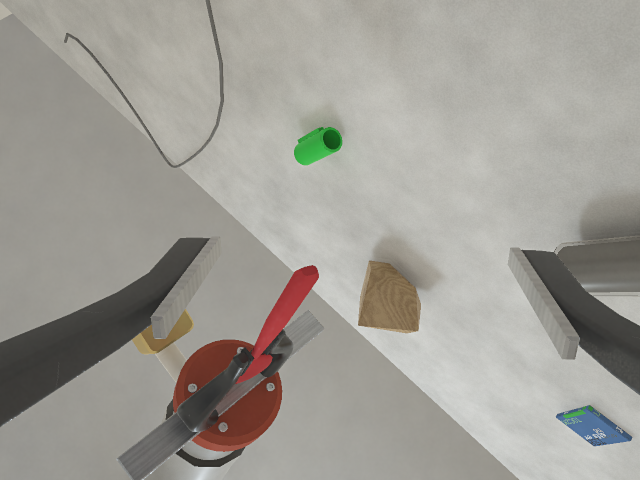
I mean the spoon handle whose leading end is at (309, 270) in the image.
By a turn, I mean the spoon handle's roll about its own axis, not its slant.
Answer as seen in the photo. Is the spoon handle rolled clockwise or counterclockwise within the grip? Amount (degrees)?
clockwise, 21 degrees
